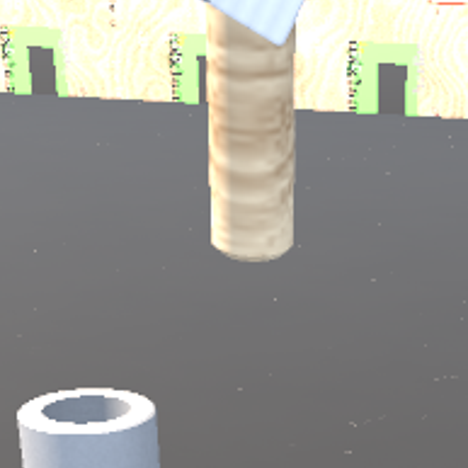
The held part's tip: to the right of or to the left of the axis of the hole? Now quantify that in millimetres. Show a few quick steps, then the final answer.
Bottom at (252, 248), hole at (86, 409)
Gap along the axis ≈ 19.7 mm
Pushed straight in, it lands at (256, 363)
Its miss has a component of 171.5 px to the right
Scale that way ≈ 6.03 px/mm
Offset = 171.5 / 6.03 = 28.4 mm
=> Right, 28.4 mm

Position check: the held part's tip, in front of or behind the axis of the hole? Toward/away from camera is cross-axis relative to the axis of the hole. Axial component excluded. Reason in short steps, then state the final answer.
Bottom at (252, 248), hole at (86, 409)
Gap along the axis ≈ 19.7 mm
Pushed straight in, it lands at (256, 363)
Its miss has a component of 40.8 px away from the viewer
Scale that way ≈ 1.83 px/mm
Offset = 40.8 / 1.83 = 22.3 mm
=> Behind

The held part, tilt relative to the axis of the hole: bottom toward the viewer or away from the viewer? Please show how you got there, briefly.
If it were straight, the held part would be seen about 78° from end-on
It's seen about 68° from end-on
Its rear end leans 78 - 68 = 10° toward the viewer, so its bottom points away from the viewer
=> Away
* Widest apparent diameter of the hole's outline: 90 px
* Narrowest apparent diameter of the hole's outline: 28 px
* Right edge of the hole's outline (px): (131, 407)
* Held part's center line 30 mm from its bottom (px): (251, 59)
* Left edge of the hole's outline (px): (41, 410)
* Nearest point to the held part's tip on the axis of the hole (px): (75, 283)
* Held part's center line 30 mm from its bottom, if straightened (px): (247, 53)
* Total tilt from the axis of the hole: 10 degrees
